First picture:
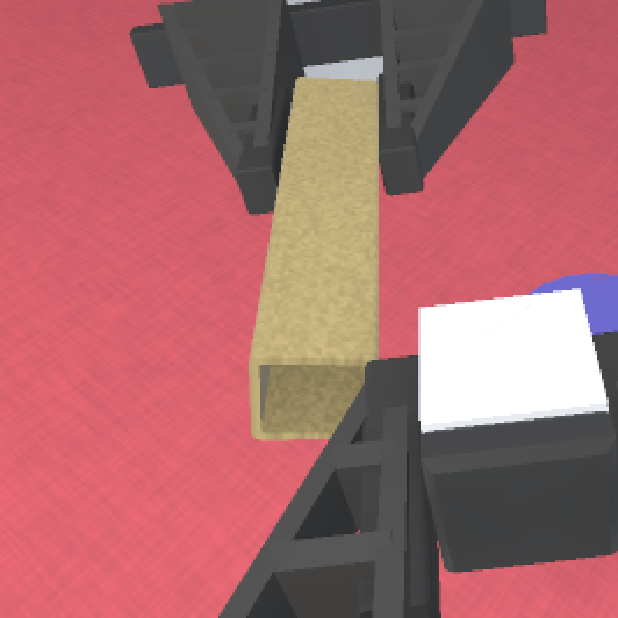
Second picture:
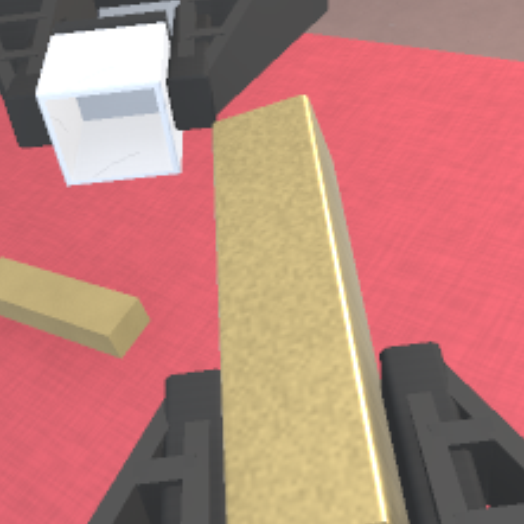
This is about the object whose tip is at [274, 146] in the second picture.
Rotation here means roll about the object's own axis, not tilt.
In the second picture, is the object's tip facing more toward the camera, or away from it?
Away
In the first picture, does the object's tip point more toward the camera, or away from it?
Toward
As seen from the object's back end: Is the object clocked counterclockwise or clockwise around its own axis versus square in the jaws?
Counterclockwise
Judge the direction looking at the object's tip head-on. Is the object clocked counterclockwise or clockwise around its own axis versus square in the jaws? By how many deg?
Clockwise, 13°
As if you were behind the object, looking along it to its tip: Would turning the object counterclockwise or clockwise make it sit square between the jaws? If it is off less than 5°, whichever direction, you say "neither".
Clockwise
